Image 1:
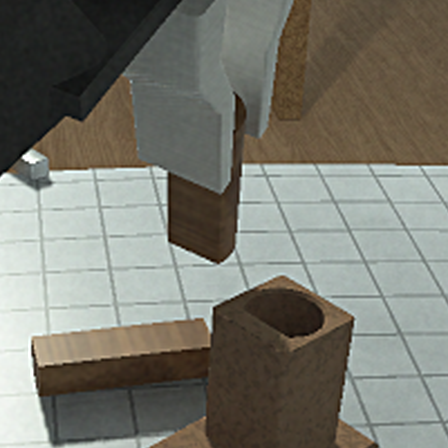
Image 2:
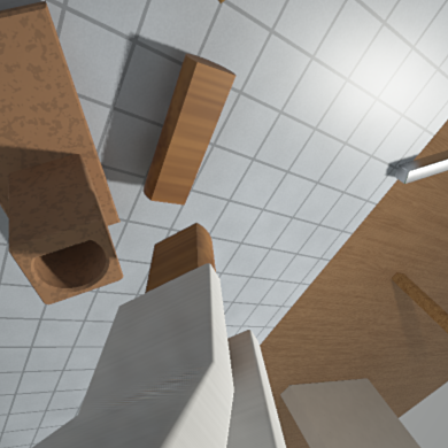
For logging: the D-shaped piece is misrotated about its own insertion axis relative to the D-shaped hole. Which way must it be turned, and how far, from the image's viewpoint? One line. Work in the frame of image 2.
clockwise 19 degrees
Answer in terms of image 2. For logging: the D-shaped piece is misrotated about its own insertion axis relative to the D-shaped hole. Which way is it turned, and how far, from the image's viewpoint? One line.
counterclockwise 19 degrees
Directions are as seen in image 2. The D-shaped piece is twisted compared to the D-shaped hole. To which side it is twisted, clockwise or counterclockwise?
Counterclockwise
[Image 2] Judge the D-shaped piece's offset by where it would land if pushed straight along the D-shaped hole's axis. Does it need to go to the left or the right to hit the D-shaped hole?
left
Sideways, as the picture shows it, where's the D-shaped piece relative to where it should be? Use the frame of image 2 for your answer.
Too far right
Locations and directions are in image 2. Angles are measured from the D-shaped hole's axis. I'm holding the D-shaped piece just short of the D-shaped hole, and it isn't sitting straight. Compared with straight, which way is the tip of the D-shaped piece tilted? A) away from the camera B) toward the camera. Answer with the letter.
A
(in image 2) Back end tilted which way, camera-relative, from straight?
Toward the camera.
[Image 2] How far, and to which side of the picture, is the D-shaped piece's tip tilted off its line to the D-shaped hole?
17° to the right
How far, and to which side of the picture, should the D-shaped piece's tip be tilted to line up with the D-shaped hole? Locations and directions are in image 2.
17° to the left
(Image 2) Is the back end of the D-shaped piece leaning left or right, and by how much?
Left, 17°
